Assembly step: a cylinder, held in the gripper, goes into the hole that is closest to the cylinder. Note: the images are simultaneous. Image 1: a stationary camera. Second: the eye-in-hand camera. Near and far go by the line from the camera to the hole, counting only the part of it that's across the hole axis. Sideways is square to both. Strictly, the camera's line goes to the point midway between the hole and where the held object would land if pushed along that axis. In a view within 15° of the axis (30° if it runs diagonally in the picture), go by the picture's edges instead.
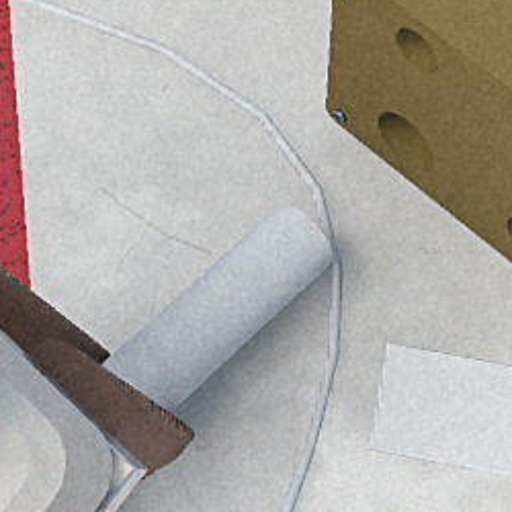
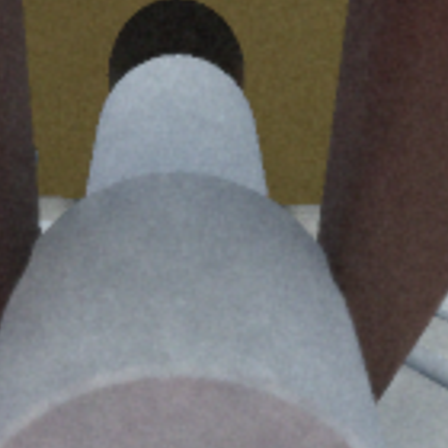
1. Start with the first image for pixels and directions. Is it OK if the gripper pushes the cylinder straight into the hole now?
Yes. It's lined up and straight, so guide it straight in.
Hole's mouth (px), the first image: [405, 141]
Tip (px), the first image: [304, 234]
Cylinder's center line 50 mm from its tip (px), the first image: [157, 369]
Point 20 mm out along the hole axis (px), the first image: [352, 190]
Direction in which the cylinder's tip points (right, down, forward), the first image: [0.69, -0.56, 0.46]
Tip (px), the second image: [176, 146]
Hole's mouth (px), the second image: [176, 77]
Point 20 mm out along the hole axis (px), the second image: [176, 111]
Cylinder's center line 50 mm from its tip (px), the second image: [177, 291]
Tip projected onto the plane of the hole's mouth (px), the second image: [176, 76]
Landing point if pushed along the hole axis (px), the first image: [405, 141]
